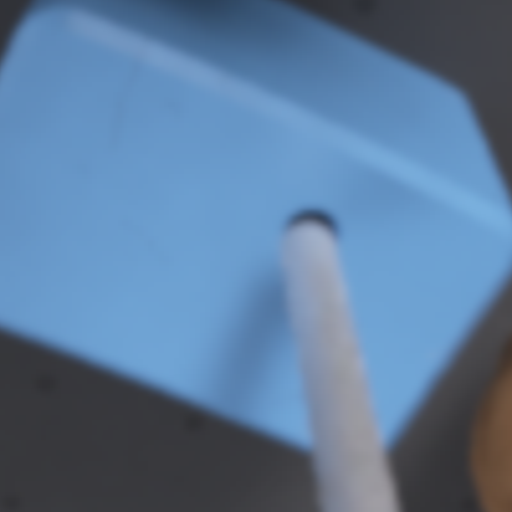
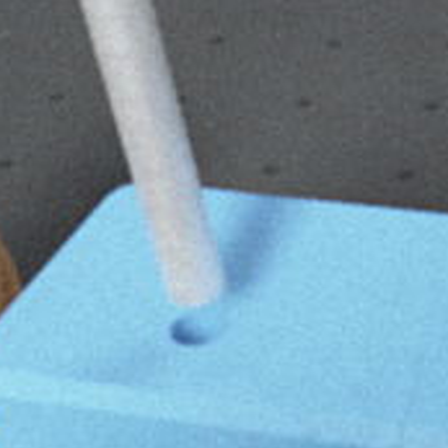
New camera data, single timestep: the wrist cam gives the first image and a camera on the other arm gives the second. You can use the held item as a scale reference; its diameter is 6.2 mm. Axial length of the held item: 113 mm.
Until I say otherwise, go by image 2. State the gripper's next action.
Tilt the held item's tail end 2° to the right, pivoting on its tip. Move the held item 0.7 mm to the left and 1.1 mm further from the camera. Then slide it straight in.
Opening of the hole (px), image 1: (311,233)
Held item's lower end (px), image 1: (307,246)
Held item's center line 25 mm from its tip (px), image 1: (328,352)
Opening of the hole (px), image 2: (198,327)
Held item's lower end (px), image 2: (196,288)
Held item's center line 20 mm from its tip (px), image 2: (151,127)
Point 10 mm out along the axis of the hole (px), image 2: (181,253)
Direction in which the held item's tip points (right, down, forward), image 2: [0.07, 0.80, 0.60]
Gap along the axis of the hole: 5.9 mm
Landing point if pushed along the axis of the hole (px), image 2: (206,332)
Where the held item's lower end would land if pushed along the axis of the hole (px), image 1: (305,226)
